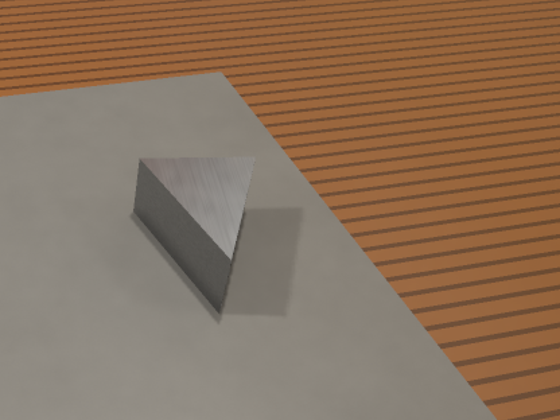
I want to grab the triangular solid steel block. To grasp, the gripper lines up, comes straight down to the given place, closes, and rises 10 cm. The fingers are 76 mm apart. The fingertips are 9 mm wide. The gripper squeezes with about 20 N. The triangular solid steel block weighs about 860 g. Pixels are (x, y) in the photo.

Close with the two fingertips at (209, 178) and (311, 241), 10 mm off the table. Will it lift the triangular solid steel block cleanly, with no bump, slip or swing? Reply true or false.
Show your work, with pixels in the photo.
Way in: clear.
The fingers overlap it by 27 mm from their tips.
They meet a corner or a slope.
That's too steep for friction to hold.
Answer: false
